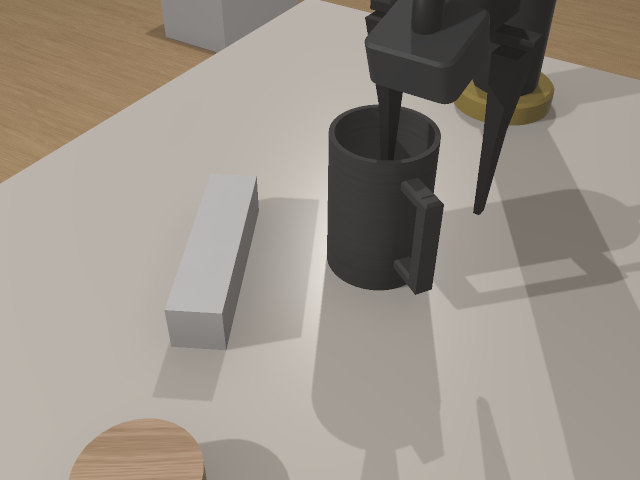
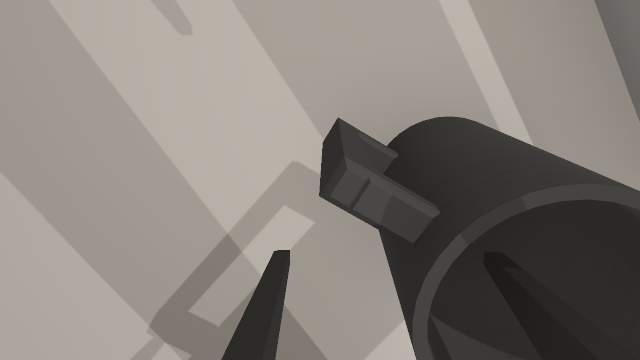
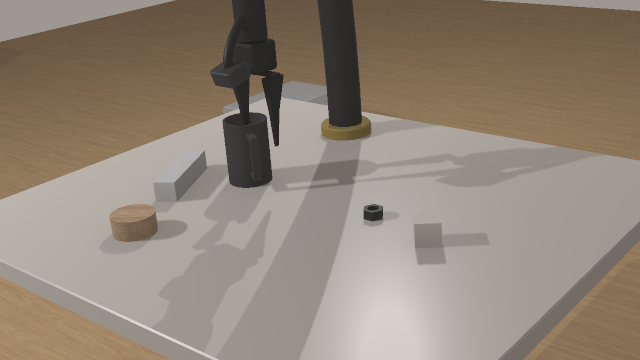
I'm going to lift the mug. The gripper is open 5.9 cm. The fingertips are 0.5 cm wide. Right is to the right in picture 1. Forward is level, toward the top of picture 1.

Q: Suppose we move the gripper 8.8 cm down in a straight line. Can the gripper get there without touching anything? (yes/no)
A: no
